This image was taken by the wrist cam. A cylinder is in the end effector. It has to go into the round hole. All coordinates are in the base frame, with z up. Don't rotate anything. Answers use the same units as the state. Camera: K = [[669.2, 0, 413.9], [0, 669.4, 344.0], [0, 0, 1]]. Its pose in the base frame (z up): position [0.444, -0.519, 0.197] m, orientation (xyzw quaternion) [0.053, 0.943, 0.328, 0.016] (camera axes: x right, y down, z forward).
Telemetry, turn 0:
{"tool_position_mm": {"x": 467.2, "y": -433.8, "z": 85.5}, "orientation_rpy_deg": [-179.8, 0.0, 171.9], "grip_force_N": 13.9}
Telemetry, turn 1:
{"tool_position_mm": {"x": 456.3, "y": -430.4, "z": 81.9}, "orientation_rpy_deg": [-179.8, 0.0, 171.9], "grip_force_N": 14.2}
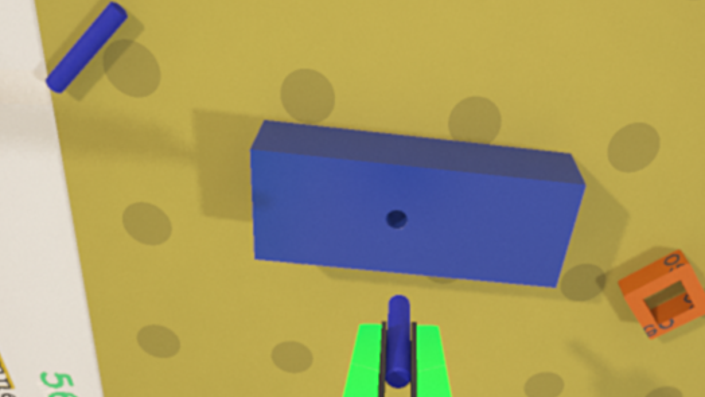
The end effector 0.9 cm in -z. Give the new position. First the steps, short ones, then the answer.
Now at {"x": 456.3, "y": -430.4, "z": 81.9}
Move by {"x": 0.0, "y": 0.0, "z": -9.0}
x: 456.3 + 0.0 = 456.3
y: -430.4 + 0.0 = -430.4
z: 81.9 - 9.0 = 72.9
Answer: {"x": 456.3, "y": -430.4, "z": 72.9}
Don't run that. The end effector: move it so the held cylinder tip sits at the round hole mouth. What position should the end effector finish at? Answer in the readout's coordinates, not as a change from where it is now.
{"x": 457.6, "y": -430.4, "z": 39.6}
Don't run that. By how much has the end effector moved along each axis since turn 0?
{"x": -10.9, "y": 3.4, "z": -3.6}
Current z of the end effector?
81.9
